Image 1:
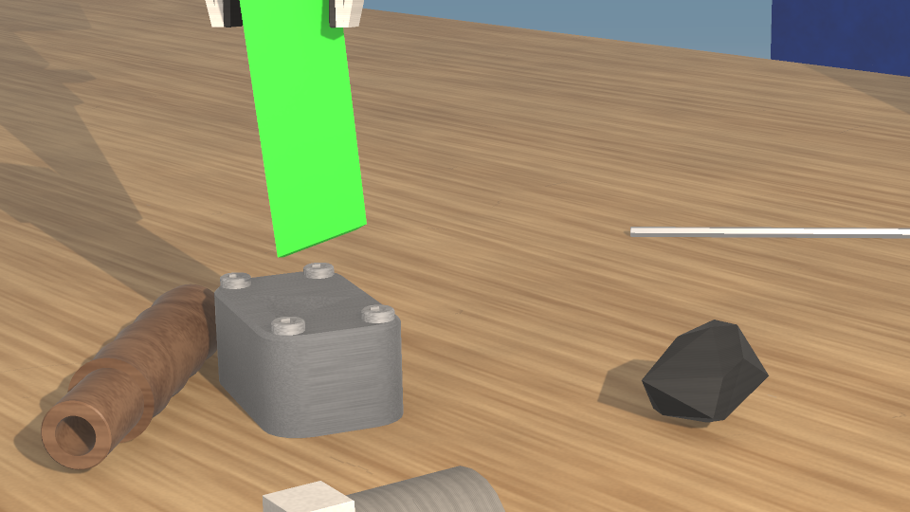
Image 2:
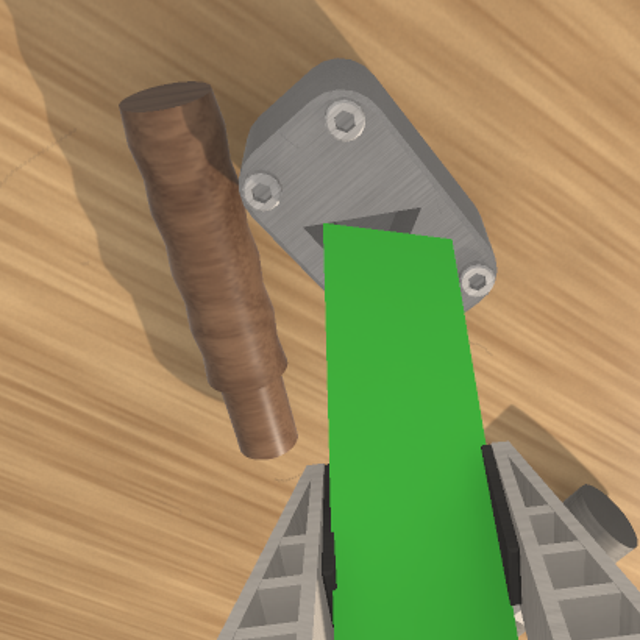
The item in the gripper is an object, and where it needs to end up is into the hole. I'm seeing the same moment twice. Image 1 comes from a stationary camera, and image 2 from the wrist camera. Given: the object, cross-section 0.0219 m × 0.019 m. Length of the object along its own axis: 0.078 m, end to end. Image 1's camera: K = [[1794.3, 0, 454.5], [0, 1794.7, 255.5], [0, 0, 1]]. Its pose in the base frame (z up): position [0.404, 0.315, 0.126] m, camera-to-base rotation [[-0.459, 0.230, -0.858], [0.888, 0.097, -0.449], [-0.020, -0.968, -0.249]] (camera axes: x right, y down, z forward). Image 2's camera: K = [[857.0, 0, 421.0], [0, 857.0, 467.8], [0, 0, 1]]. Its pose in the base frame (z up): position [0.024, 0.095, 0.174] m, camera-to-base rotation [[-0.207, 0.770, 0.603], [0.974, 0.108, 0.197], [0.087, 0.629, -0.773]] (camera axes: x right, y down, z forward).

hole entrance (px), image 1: (294, 304)
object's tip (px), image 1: (308, 234)
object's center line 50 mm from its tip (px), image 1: (278, 15)
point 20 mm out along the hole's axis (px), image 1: (290, 213)
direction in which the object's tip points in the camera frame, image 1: [0.08, 0.88, 0.47]
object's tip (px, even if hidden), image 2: (381, 256)
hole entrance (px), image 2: (368, 249)
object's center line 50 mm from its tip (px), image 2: (402, 492)
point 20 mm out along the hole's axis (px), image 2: (372, 299)
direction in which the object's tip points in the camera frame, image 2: [-0.09, -0.80, 0.59]
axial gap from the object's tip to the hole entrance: 14.1 mm
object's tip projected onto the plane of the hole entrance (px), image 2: (377, 223)
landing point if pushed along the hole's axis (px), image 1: (311, 298)
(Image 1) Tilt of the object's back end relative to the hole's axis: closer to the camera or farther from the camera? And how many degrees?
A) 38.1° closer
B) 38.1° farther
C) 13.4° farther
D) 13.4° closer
D
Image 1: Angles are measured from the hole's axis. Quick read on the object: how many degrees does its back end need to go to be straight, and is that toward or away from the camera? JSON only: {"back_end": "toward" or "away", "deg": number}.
{"back_end": "away", "deg": 13.4}
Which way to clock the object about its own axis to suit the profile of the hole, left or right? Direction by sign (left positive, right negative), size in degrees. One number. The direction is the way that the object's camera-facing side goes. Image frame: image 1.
-19.0
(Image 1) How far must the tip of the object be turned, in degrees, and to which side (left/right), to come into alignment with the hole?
5.0 degrees, left
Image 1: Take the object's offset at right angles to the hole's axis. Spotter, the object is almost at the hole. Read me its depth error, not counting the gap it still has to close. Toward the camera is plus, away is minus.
-4.1 mm
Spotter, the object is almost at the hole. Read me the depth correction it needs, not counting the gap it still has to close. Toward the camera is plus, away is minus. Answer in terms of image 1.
+4.1 mm
